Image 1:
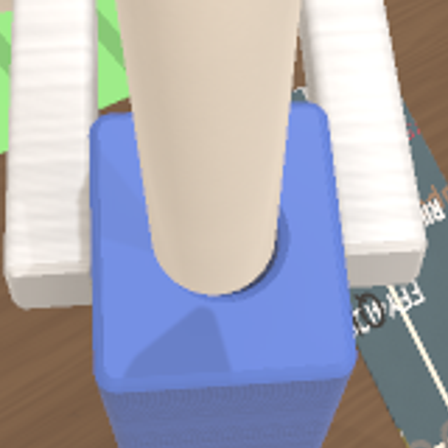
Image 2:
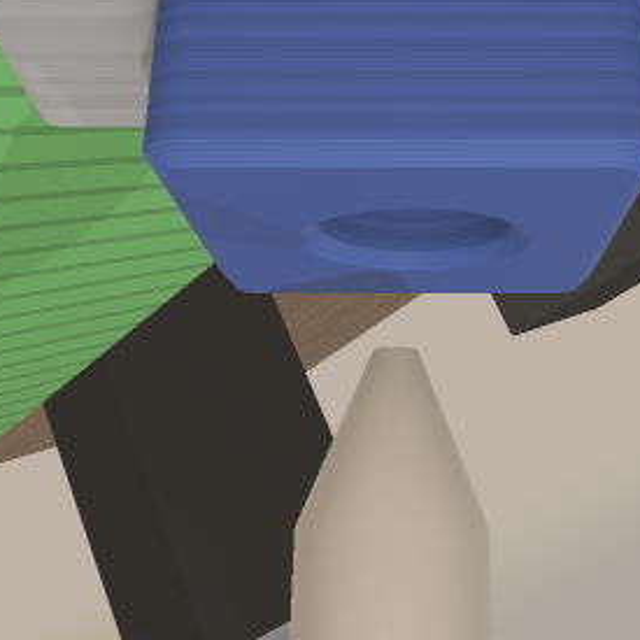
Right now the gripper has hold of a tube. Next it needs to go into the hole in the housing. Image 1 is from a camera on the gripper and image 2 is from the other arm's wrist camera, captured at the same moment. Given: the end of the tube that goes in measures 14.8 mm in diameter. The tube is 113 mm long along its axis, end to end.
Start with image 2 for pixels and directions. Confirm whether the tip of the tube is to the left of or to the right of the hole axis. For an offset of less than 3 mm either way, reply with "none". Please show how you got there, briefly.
Tip at (395,350), hole at (415,242)
Gap along the axis ≈ 7.3 mm
Pushed straight in, it lands at (396,261)
Its miss has a component of 18.8 px left
Scale that way ≈ 12.35 px/mm
Offset = 18.8 / 12.35 = 1.5 mm
Answer: none
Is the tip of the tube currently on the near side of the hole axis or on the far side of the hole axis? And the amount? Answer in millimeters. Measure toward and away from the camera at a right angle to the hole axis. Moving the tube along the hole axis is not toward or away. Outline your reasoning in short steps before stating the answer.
Image 2: tip at (395,350), hole at (415,242)
Image 1: tip at (214,265), hole at (222,235)
Let g be the gap along the axis, d the offset away from image 2's camera, and s the offset to the right in image 2
s ≈ -1.5 mm
In image 2 it looks 8.6 mm out along the axis: 0.96 g + 0.26 d = 8.6
In image 1 it looks -3.6 mm out along the axis: 0.3 g - 0.95 d + 0.08 s = -3.6
Solving: g = 7.3 mm, d = 6.0 mm
Answer: 6.0 mm to the far side
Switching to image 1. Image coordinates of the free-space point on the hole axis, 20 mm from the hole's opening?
(224,184)
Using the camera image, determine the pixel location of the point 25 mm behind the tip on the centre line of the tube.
(212,199)
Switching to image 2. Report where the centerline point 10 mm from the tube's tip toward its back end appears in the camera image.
(393,482)
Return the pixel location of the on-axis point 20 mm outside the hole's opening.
(414,516)
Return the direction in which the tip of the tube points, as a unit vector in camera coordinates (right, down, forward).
[0.01, -0.91, 0.40]
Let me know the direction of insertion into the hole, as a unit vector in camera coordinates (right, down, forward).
[0.00, -0.91, 0.41]
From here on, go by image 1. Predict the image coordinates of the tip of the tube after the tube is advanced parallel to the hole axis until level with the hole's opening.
(214,281)
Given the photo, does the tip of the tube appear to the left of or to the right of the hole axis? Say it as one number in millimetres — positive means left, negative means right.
1.1
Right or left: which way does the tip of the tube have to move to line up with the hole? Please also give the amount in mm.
1.1 mm right
